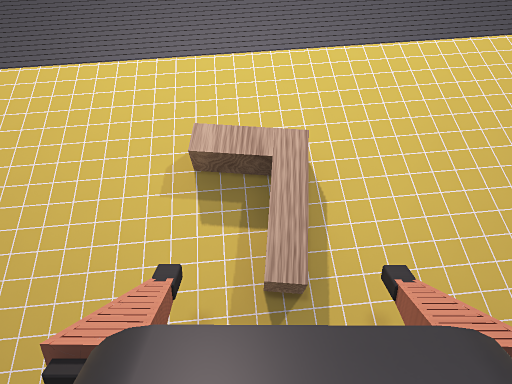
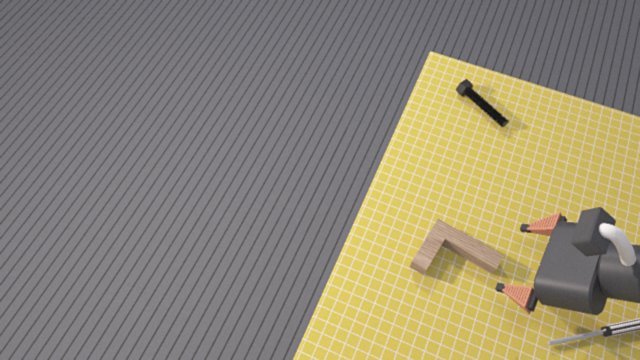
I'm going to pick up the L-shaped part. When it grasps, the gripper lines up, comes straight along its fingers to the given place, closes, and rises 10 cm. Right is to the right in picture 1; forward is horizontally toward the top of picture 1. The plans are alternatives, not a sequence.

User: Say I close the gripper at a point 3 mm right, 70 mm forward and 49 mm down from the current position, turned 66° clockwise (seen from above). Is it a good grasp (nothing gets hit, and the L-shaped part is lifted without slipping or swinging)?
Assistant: No.

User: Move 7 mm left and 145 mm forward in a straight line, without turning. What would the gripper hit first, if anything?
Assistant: Nothing

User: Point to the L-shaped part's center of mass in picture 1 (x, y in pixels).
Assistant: (267, 184)
